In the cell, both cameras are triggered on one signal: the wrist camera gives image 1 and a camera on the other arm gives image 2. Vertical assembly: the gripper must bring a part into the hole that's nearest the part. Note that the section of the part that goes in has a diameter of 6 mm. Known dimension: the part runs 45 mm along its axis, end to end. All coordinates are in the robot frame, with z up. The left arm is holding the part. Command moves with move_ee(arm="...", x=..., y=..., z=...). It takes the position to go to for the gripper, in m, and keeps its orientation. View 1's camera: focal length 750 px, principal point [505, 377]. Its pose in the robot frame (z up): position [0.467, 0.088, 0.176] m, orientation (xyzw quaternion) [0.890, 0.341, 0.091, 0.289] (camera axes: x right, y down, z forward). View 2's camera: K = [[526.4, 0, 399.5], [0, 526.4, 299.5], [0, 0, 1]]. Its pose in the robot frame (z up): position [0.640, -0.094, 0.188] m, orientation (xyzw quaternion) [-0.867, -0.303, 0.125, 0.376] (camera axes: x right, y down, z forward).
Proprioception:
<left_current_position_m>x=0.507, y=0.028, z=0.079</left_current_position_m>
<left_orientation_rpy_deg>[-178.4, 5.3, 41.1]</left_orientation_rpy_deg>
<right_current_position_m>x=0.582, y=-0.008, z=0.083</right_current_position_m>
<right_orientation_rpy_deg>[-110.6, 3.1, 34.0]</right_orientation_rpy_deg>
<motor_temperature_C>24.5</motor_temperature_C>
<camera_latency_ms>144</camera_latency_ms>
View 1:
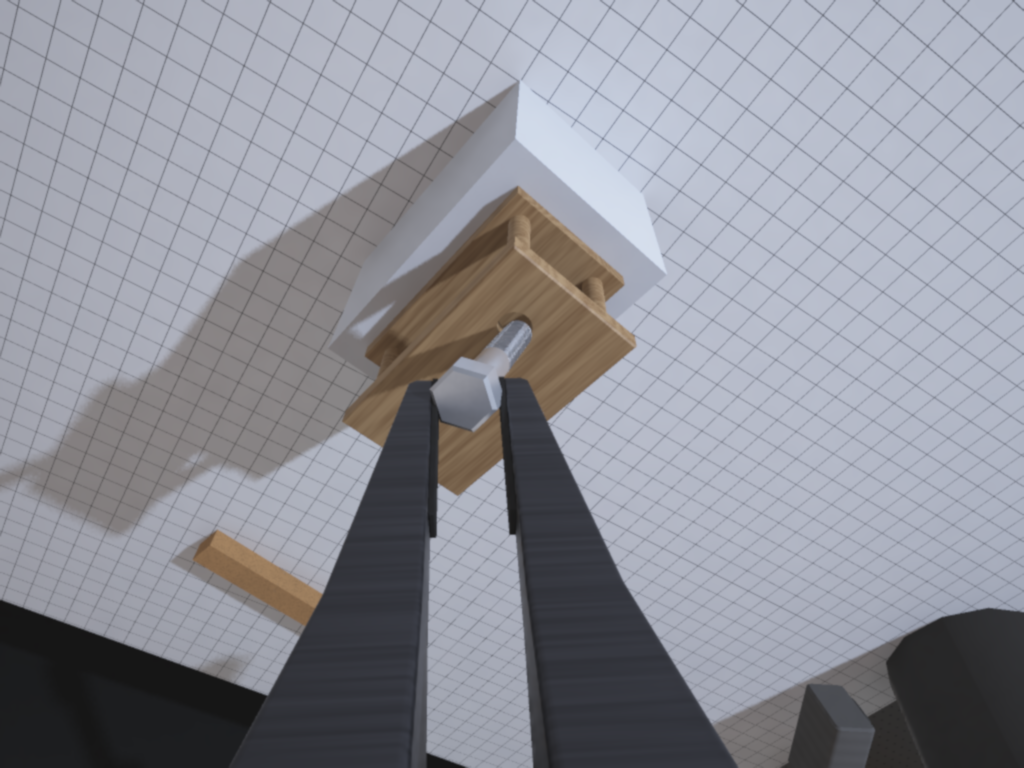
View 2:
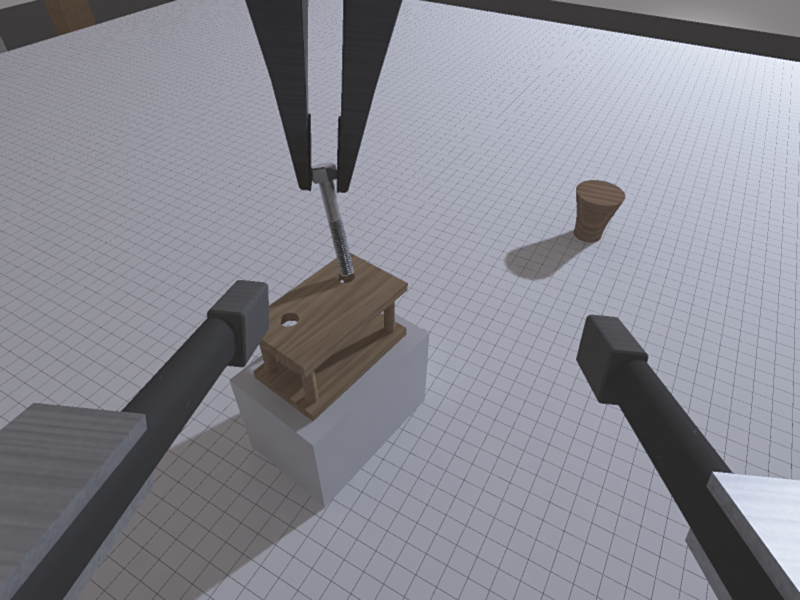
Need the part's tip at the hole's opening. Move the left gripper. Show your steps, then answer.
Now at x=0.507, y=0.028, z=0.079
Move by x=-0.001, y=0.000, z=-0.002
x: 0.507 - 0.001 = 0.506
y: 0.028 + 0.000 = 0.028
z: 0.079 - 0.002 = 0.077
Answer: move_ee(arm="left", x=0.506, y=0.028, z=0.077)
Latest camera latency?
144 ms
